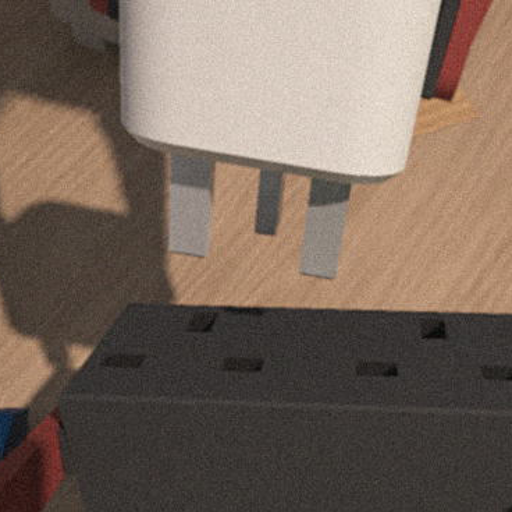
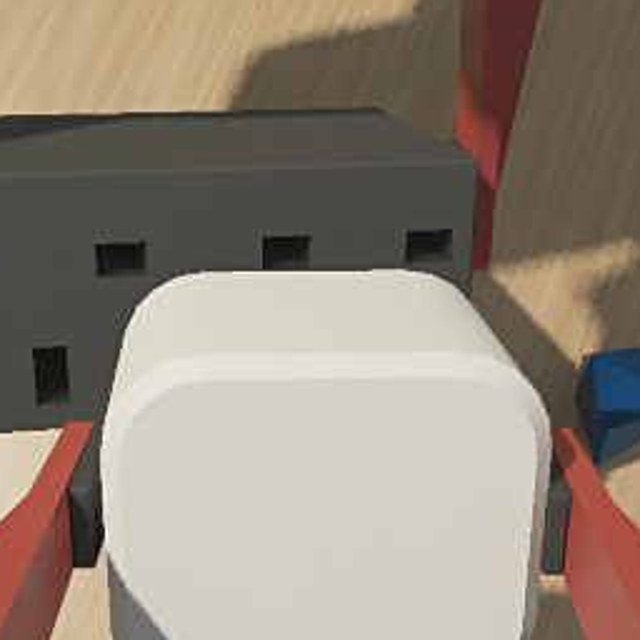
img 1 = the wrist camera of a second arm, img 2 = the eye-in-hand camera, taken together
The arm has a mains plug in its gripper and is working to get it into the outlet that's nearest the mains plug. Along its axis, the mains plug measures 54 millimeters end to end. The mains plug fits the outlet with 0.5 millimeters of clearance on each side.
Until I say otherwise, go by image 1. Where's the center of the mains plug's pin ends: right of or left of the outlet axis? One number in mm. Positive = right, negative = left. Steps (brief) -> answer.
Tip at [261, 242], outlet at [194, 338]
Gap along the axis ≈ 18.0 mm
Pushed straight in, it lands at [266, 332]
Its miss has a component of 72.4 px right
Scale that way ≈ 5.17 px/mm
Offset = 72.4 / 5.17 = 14.0 mm
=> +14.0
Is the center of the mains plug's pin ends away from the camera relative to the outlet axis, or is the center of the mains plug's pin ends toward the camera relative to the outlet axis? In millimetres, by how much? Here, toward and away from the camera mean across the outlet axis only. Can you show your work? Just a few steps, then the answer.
Image 1: tip at [261, 242], outlet at [194, 338]
Image 2: tip at [294, 377], outlet at [356, 310]
Let g be the gap along the axis, d the offset away from image 1's camera, and s the offset to the right in image 1
s ≈ 14.0 mm
In image 1 it looks 16.0 mm out along the axis: 0.9 g + 0.44 d - 0.03 s = 16.0
In image 2 it looks 1.0 mm out along the axis: 0.38 g + 0.81 d - 0.45 s = 1.0
Solving: g = 18.0 mm, d = 0.6 mm
=> Away, 0.6 mm
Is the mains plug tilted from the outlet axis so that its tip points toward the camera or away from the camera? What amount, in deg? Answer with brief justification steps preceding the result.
If it were straight, the mains plug would be seen about 71° from end-on
It's seen about 69° from end-on
Its tail end leans 71 - 69 = 2° toward the camera, so its tip points away from the camera
=> Away, 2 degrees
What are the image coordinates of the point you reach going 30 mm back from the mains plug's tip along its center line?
[280, 59]
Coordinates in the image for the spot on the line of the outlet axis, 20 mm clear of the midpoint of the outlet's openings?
[182, 237]
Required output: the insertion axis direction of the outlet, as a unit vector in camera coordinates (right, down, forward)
[0.01, 0.84, 0.55]
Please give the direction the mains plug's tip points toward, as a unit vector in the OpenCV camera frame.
[-0.14, 0.81, 0.57]
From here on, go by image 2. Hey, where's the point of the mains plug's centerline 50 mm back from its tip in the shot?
[325, 533]
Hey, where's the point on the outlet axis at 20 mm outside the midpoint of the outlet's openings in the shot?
[393, 351]
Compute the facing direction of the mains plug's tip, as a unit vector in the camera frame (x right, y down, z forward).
[-0.06, -0.38, 0.92]
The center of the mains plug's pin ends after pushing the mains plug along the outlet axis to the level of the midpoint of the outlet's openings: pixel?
[269, 337]
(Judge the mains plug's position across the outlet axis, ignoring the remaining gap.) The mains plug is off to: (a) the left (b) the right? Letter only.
a
